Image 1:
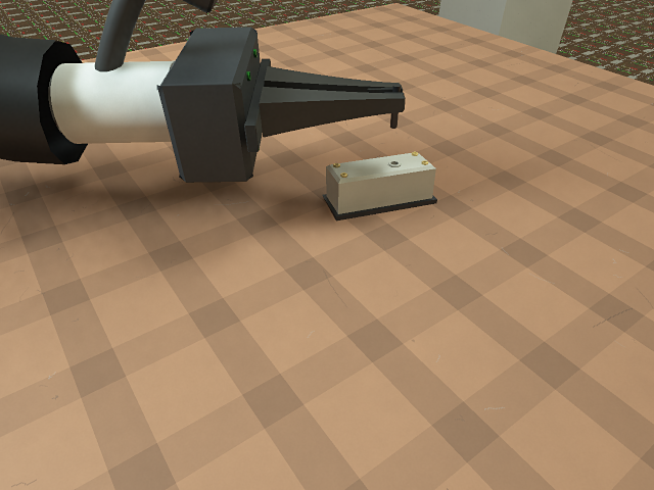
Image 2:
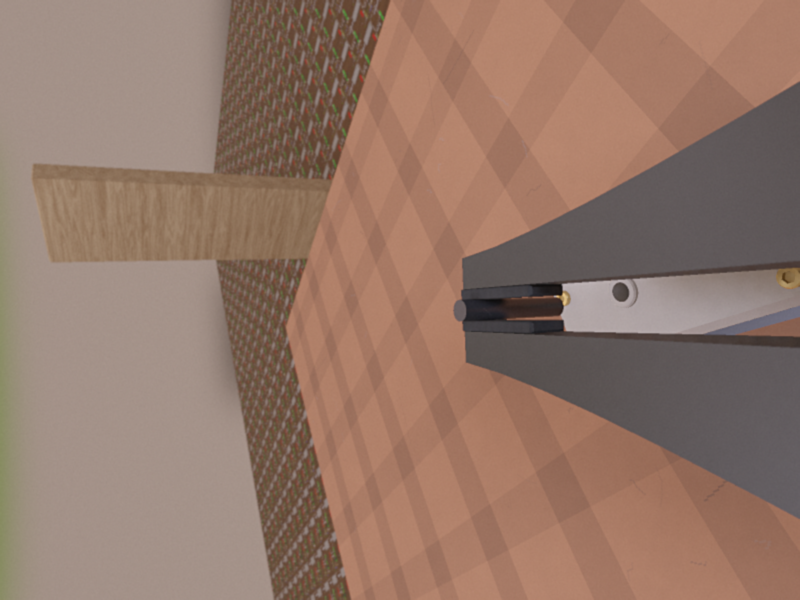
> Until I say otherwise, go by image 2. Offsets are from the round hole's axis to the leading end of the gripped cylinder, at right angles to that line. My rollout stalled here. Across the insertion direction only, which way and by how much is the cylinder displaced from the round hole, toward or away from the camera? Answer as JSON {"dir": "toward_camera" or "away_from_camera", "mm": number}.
{"dir": "toward_camera", "mm": 2}
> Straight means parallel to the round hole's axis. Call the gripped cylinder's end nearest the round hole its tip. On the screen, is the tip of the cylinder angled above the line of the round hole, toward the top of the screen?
No
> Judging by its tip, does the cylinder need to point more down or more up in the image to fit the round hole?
up
